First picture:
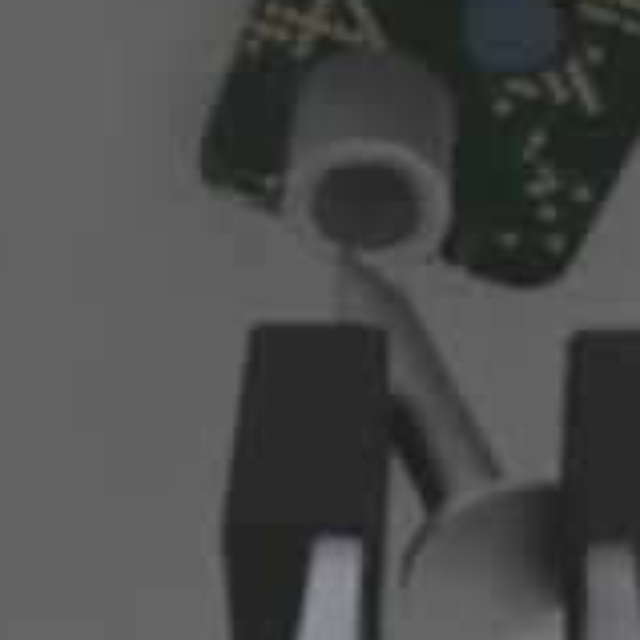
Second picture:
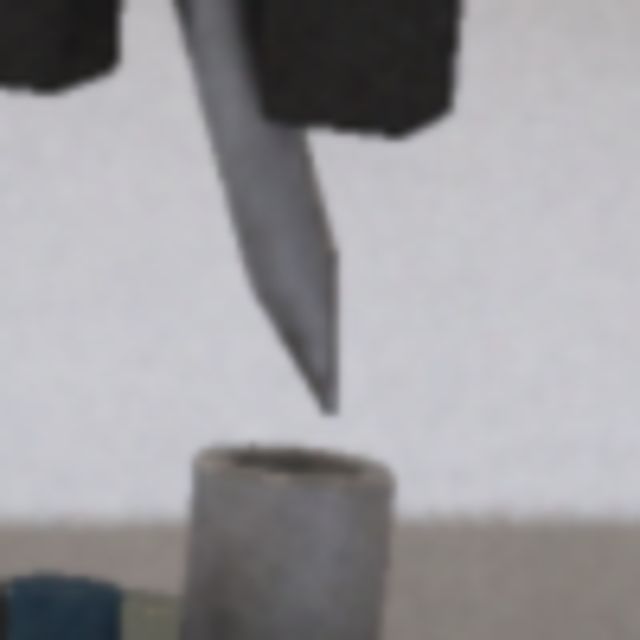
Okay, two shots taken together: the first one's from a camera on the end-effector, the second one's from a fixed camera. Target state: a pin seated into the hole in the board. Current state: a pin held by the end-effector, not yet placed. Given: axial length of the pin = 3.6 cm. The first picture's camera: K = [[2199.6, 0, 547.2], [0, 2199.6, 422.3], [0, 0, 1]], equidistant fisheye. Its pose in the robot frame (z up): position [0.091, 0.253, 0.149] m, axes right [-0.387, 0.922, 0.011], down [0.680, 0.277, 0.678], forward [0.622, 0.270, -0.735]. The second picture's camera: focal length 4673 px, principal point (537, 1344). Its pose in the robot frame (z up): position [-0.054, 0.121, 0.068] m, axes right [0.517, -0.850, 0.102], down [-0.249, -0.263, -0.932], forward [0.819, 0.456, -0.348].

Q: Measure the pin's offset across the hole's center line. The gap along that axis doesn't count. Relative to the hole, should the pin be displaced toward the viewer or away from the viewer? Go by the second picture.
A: Toward the viewer

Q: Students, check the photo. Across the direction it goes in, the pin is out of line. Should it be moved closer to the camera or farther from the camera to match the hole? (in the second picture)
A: Closer
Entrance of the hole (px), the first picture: (365, 211)
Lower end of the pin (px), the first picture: (341, 251)
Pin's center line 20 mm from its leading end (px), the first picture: (424, 415)
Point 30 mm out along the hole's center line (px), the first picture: (341, 490)
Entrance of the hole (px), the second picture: (295, 462)
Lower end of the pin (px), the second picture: (331, 415)
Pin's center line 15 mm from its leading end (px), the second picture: (267, 174)
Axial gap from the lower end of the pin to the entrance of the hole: 2.9 mm
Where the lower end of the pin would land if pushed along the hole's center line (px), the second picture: (327, 461)
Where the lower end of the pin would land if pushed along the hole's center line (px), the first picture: (343, 228)

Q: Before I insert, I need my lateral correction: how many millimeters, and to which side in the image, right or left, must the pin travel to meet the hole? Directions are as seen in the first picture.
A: 1.5 mm, right

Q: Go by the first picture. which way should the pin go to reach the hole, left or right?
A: right
